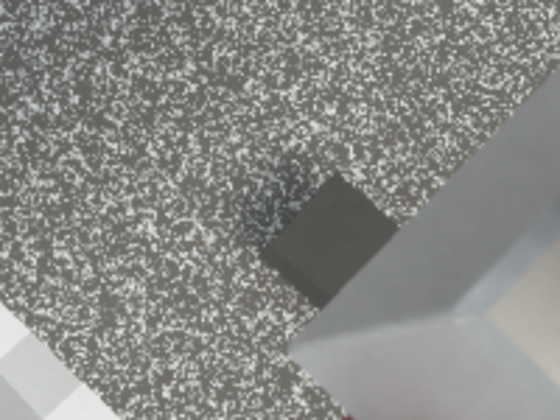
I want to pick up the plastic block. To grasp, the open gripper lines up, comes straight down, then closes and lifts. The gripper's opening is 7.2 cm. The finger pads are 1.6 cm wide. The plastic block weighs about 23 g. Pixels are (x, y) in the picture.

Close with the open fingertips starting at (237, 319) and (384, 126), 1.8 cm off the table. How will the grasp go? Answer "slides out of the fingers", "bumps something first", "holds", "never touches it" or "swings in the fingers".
holds
